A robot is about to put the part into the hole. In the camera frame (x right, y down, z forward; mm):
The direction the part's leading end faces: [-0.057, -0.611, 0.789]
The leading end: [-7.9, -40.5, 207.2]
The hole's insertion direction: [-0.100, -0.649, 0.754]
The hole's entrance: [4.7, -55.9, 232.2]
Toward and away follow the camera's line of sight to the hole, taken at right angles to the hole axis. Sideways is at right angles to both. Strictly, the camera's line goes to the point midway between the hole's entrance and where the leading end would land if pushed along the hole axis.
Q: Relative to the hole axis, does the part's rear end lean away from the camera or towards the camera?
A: towards
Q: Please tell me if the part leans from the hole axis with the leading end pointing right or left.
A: right
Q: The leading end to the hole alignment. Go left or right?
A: right
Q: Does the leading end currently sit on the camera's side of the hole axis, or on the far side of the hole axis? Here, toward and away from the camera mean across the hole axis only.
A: camera's side
